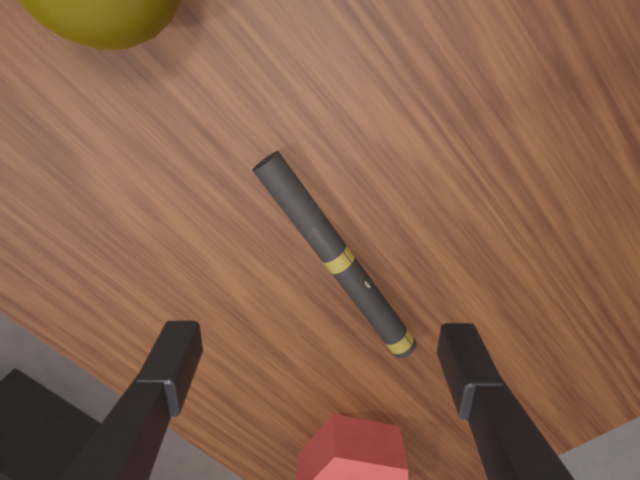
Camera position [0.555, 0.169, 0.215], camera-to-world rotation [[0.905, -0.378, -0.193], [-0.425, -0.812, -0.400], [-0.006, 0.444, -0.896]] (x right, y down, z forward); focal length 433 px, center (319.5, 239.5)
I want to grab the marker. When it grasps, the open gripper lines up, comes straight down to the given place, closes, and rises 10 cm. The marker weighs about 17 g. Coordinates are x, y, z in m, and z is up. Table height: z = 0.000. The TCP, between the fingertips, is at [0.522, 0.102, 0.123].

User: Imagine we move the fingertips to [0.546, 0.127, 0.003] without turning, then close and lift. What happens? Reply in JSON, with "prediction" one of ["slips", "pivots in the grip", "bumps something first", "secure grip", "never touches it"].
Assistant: {"prediction": "never touches it"}
